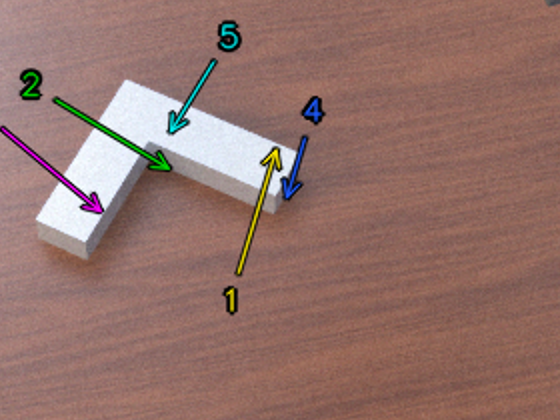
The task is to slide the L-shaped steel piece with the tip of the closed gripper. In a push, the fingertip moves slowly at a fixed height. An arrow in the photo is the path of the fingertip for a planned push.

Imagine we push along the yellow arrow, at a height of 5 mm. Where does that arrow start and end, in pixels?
From (238, 273) to (275, 150)

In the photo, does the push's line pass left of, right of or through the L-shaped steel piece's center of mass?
Right of it

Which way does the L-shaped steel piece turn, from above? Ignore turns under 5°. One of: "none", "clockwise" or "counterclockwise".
counterclockwise
